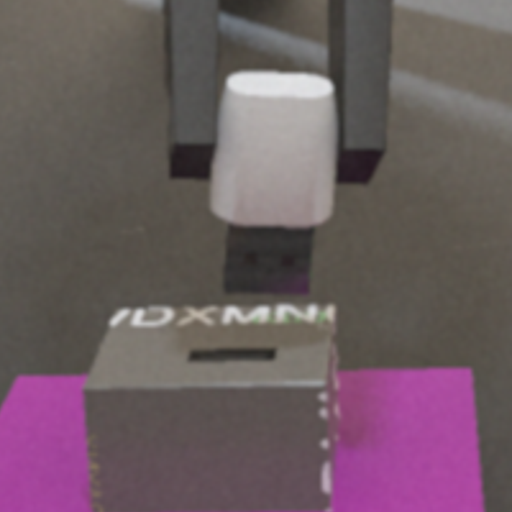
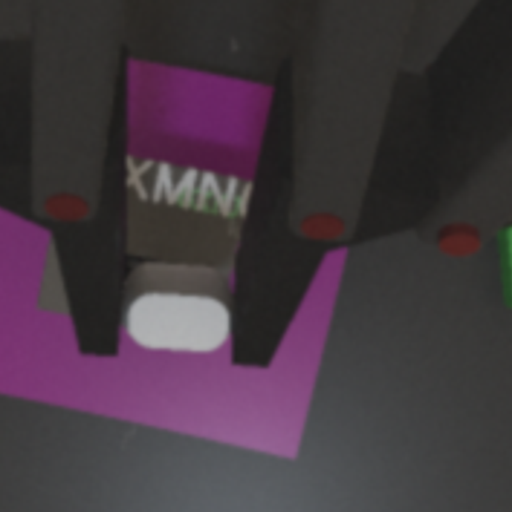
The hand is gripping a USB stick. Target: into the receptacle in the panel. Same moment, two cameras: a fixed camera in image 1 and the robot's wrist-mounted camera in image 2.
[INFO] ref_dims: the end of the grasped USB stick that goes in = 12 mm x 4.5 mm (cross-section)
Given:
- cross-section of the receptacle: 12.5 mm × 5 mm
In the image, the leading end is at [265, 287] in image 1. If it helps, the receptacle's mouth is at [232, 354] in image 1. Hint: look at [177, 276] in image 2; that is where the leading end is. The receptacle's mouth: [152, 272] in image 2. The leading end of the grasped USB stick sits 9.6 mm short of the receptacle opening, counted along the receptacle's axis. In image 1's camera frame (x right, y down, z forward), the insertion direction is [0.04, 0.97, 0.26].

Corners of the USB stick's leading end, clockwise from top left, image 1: [222, 279], [306, 281], [309, 296], [223, 294]
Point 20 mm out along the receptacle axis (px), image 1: [225, 219]
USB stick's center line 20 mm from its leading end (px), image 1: [274, 158]
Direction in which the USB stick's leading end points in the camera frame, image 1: [-0.07, 0.91, 0.41]
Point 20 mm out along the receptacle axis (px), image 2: [139, 276]
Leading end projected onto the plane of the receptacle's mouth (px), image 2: [181, 275]
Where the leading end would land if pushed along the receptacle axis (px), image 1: [268, 352]
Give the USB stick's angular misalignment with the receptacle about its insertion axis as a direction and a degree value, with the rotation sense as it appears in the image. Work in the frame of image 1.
anticlockwise 8 deg
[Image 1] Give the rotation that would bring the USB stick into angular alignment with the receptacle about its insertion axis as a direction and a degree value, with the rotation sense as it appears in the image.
clockwise 8 deg
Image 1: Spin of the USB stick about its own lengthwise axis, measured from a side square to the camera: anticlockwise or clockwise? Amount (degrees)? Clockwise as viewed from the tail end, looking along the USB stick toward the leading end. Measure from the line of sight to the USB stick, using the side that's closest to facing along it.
Anticlockwise, 5°
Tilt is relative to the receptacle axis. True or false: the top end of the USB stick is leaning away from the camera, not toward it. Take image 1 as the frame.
False
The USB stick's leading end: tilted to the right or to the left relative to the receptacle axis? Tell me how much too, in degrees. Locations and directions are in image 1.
Left, 6°
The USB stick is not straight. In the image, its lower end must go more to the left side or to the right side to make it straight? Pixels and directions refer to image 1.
right
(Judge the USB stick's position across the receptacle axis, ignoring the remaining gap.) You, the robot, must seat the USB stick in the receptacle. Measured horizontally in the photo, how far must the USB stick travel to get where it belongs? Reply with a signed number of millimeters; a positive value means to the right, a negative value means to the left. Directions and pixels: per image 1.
-5.2 mm
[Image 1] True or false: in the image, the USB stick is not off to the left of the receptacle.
True
